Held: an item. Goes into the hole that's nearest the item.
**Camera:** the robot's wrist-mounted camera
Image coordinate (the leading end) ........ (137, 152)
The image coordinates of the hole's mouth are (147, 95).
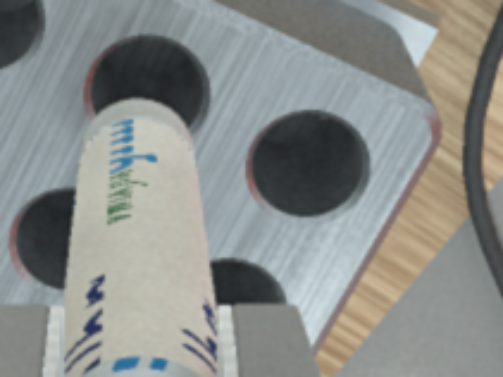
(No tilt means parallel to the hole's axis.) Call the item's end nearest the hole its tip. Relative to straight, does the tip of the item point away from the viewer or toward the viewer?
away

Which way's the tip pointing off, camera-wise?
Away from the camera.

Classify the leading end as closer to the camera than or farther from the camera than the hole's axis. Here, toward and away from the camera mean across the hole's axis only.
Farther

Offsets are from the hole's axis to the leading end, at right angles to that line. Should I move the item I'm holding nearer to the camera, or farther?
I should move it nearer.

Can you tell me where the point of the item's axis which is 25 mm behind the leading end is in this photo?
(137, 207)

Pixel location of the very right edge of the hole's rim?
(203, 95)

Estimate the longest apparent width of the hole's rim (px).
114

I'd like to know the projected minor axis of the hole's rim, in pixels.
106

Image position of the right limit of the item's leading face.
(185, 151)

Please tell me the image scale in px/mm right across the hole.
7.3

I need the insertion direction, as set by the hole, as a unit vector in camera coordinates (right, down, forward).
[0.00, -0.34, 0.94]

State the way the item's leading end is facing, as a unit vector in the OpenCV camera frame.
[-0.01, -0.23, 0.97]

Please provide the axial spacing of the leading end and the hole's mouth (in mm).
8.2

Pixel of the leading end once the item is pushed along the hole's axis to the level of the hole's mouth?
(137, 129)
